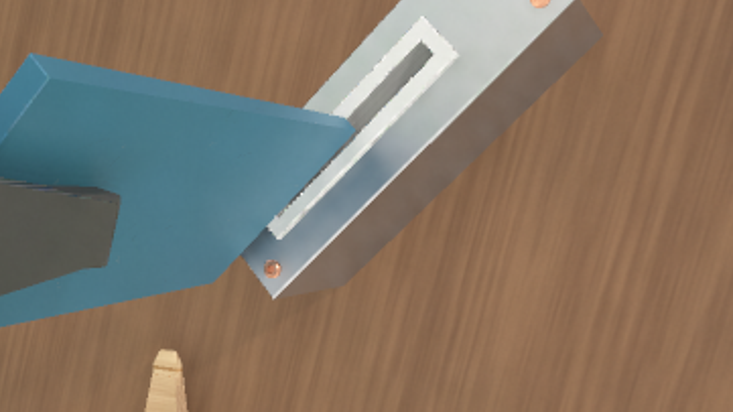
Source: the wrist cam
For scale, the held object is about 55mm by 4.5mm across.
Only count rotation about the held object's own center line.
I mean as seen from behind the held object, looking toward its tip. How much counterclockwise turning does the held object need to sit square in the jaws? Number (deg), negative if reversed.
32
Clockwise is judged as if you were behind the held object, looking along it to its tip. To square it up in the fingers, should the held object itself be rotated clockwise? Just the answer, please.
No
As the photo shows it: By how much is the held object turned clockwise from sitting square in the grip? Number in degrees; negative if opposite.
32
